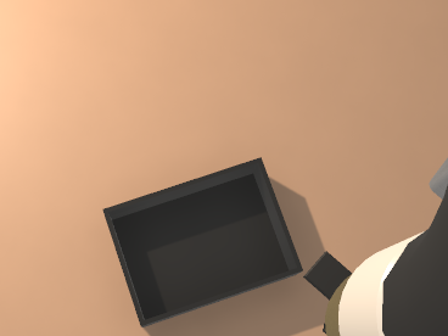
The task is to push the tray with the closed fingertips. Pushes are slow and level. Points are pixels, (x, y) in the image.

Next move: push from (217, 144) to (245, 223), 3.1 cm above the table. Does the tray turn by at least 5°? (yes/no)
yes
